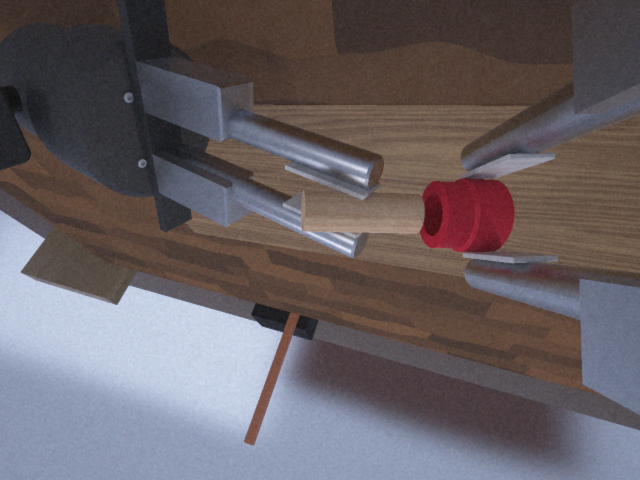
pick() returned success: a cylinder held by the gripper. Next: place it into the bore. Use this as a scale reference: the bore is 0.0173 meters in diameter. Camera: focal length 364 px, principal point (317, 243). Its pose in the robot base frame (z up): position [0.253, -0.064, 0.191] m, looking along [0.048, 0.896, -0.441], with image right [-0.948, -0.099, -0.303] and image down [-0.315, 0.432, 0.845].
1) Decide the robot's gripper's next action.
It's lined up and straight, so guide it straight in.
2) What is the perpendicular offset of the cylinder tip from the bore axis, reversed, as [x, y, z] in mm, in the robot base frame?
[-0.1, -0.2, 0.3]
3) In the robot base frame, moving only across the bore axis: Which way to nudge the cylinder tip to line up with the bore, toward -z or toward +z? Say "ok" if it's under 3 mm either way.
ok
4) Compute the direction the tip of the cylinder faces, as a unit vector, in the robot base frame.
[-0.93, 0.04, -0.36]
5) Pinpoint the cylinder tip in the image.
(416, 213)
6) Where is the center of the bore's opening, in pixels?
(432, 214)
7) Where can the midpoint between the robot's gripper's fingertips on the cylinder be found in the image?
(368, 211)
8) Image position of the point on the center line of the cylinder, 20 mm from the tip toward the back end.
(367, 212)
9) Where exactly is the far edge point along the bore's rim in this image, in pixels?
(423, 214)
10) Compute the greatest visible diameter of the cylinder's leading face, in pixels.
39
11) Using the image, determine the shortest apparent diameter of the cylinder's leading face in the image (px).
16
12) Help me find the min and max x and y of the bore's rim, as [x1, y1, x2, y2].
[423, 193, 442, 236]
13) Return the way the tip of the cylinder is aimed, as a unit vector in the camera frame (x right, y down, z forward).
[0.99, 0.01, 0.15]
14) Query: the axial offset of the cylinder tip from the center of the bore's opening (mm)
7
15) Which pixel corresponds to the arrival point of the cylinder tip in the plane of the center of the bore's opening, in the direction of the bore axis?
(432, 214)
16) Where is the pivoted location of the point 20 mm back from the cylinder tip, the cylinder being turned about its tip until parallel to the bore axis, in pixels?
(367, 212)
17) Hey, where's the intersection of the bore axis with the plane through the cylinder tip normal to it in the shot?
(416, 214)
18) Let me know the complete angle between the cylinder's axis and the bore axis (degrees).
0
